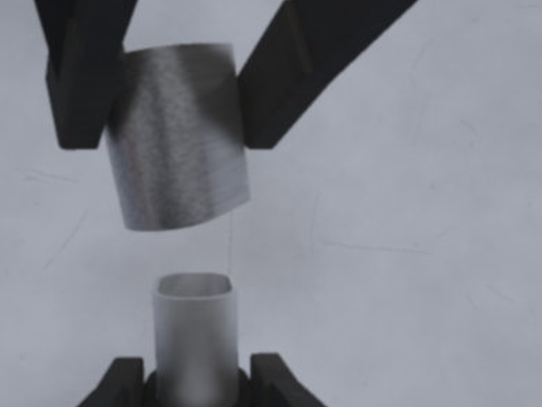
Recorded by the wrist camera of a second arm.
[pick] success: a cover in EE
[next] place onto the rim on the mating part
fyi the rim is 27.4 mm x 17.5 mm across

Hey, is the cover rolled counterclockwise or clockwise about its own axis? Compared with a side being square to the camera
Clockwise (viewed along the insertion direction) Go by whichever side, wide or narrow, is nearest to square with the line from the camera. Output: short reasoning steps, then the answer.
Across its leading end, its midline runs from [151, 212] to [232, 210]
Square to the camera, that would run from [141, 219] to [238, 203]
So it's rolled about 36° clockwise
Final answer: clockwise
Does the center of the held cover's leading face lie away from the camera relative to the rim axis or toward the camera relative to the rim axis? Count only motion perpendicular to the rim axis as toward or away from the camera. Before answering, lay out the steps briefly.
Leading end at [190, 211], rim at [194, 283]
Gap along the axis ≈ 15.0 mm
Pushed straight on, it lands at [192, 281]
Its miss has a component of 2.5 px away from the camera
Scale that way ≈ 1.0 px/mm
Offset = 2.5 / 1.0 = 2.5 mm
Final answer: away
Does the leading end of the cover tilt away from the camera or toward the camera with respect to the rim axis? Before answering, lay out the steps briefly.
If it were straight, the cover would be seen about 86° from end-on
It's seen about 79° from end-on
Its back end leans 86 - 79 = 7° toward the camera, so its leading end points away from the camera
Final answer: away
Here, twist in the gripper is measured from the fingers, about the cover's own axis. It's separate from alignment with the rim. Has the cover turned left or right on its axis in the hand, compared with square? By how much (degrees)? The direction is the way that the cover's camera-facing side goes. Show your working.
Across its leading end, its midline runs from [151, 212] to [232, 210]
Square in the fingers, that would run from [171, 205] to [211, 217]
So it's rolled about 32° right
Final answer: 32 deg right
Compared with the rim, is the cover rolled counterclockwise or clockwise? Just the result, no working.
clockwise
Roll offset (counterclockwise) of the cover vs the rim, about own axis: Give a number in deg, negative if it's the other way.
-34
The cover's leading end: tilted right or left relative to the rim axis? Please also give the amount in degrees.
8 deg right
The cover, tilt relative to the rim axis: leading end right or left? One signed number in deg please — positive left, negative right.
-8
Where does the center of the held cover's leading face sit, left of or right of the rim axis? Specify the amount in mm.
0.6 mm left
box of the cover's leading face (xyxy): [125, 194, 250, 232]
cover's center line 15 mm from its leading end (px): [177, 136]
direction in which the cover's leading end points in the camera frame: [0.15, 0.90, 0.40]
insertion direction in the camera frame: [0.02, 0.96, 0.29]
